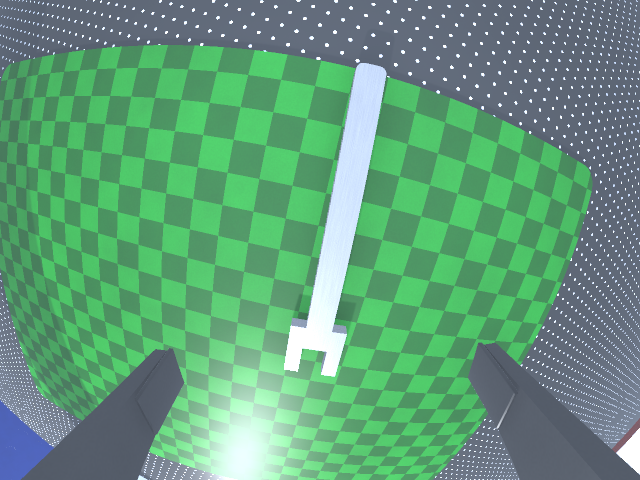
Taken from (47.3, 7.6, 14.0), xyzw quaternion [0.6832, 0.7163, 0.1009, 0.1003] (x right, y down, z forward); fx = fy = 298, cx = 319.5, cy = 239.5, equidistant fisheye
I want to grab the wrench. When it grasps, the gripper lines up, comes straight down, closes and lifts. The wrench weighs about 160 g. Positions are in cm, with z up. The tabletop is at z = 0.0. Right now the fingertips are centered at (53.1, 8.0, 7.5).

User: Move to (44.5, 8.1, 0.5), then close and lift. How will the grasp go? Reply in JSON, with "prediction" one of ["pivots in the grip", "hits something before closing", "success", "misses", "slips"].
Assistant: {"prediction": "success"}

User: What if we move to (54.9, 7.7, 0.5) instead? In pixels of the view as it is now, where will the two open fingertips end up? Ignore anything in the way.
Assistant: (233, 306) and (403, 303)

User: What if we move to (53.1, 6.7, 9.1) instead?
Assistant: (123, 389) and (453, 399)
